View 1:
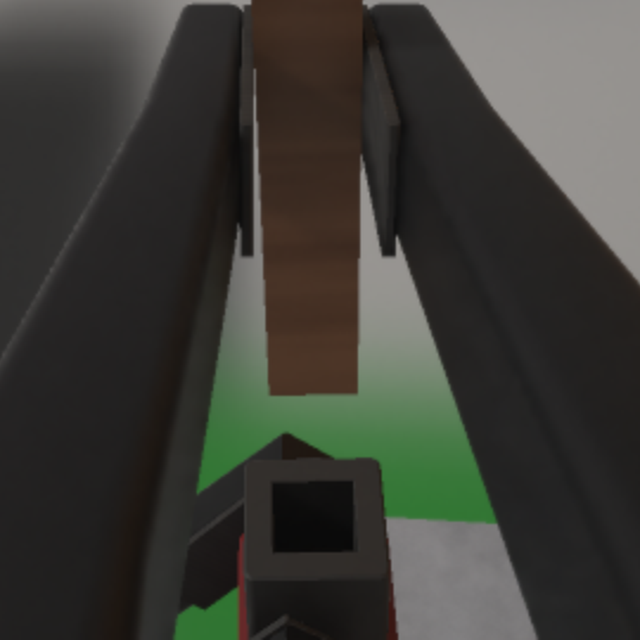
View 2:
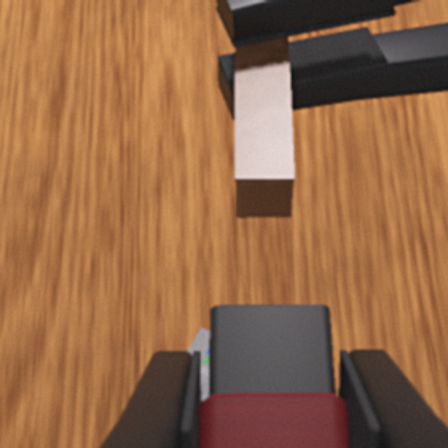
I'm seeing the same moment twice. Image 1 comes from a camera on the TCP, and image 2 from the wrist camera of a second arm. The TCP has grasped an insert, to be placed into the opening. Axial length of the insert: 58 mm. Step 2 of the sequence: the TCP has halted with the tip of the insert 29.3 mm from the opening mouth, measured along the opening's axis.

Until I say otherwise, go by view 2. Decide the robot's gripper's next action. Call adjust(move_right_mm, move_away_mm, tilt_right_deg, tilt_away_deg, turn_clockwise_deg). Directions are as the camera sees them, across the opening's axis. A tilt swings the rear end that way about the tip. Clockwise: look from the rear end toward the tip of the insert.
adjust(0.0, 0.0, 0, 0, 0)
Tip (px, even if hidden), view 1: [311, 365]
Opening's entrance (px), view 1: [314, 515]
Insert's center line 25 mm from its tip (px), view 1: [309, 211]
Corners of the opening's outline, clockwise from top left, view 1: [272, 481], [353, 479], [358, 550], [273, 551]
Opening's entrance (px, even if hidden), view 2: [268, 336]
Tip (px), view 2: [264, 201]
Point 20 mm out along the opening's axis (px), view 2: [265, 241]
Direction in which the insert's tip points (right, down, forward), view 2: [0.00, 0.87, -0.50]
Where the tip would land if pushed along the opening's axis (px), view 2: [268, 336]
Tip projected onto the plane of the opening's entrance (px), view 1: [314, 514]
